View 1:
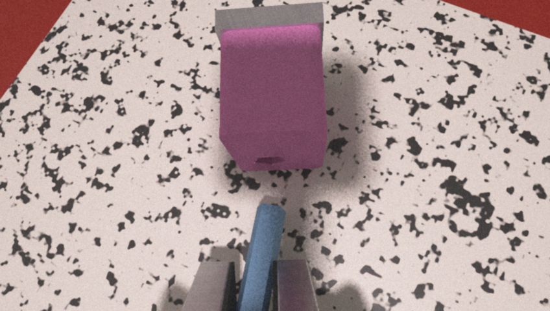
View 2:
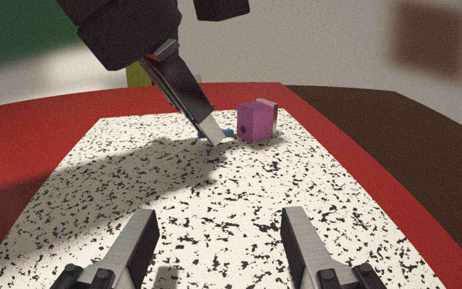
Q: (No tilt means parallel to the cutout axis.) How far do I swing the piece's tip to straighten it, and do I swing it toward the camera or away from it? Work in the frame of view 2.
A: 6°, away from the camera
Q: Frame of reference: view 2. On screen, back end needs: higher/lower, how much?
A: Lower, 13°
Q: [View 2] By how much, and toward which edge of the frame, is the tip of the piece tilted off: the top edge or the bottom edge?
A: 13° toward the bottom edge
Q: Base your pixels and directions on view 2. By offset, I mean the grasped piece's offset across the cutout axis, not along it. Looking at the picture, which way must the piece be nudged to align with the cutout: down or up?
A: Up
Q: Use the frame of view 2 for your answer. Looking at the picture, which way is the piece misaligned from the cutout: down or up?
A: Down
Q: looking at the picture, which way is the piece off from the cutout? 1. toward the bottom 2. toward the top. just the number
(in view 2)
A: 1
